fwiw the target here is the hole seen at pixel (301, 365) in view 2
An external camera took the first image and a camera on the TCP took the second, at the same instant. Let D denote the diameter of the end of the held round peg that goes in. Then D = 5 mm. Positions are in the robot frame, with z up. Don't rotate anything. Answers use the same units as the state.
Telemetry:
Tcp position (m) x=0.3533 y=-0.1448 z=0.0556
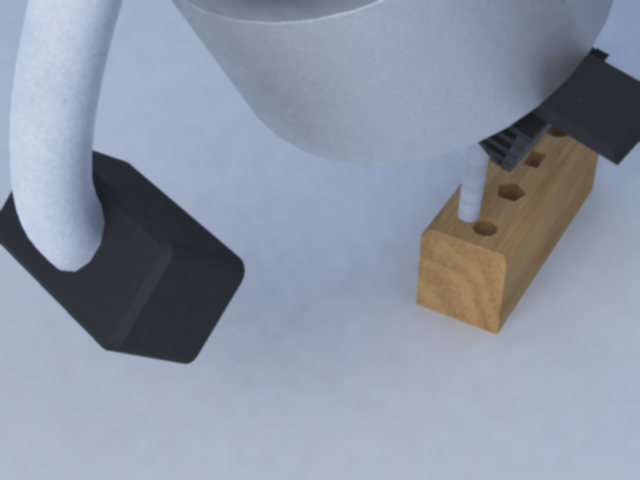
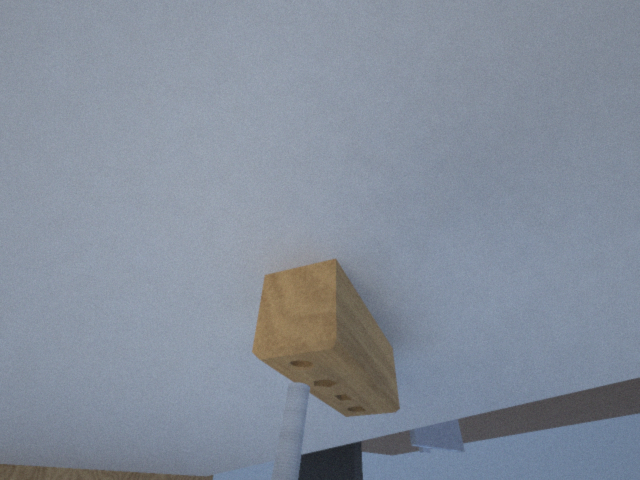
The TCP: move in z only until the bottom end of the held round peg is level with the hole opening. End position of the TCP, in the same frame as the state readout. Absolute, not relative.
x=0.3533 y=-0.1448 z=0.0488
